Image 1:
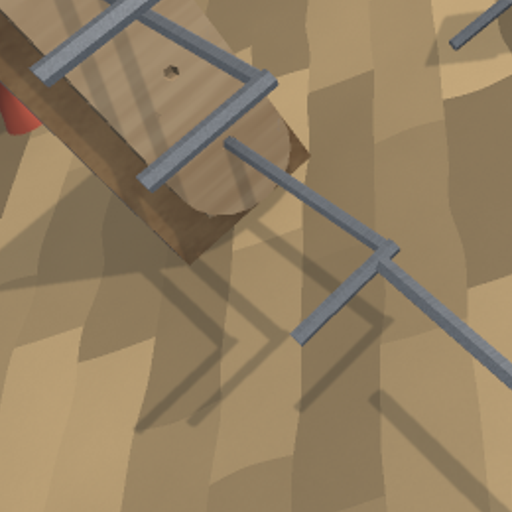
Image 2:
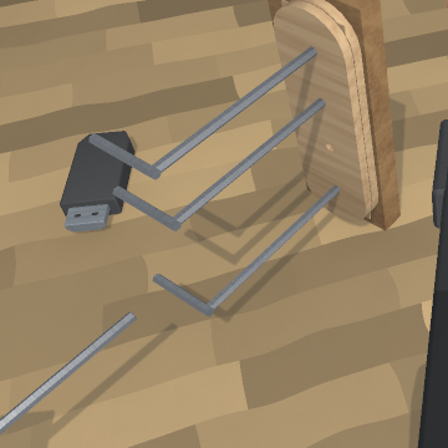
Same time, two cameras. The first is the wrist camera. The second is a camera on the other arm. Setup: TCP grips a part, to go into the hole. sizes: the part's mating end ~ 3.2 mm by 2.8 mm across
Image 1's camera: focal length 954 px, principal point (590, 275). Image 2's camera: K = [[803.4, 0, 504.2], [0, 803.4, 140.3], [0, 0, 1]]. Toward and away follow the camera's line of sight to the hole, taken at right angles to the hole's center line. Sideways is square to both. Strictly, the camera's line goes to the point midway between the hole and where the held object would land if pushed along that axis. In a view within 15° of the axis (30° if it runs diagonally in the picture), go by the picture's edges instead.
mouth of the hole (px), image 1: (171, 73)
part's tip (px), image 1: (383, 264)
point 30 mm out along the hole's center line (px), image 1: (240, 116)
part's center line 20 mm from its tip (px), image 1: (455, 327)
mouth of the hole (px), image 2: (329, 147)
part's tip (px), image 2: (133, 315)
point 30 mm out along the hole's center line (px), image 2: (268, 201)
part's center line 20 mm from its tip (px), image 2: (73, 365)
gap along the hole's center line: 81 mm
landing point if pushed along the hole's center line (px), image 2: (318, 153)
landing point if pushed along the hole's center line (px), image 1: (166, 113)
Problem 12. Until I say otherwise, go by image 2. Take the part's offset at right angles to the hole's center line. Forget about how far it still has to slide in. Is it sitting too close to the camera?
No
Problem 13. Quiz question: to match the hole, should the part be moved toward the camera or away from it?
Toward it
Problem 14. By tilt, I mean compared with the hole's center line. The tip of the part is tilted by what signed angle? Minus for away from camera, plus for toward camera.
+5°
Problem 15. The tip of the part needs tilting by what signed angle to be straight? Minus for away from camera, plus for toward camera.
-5°
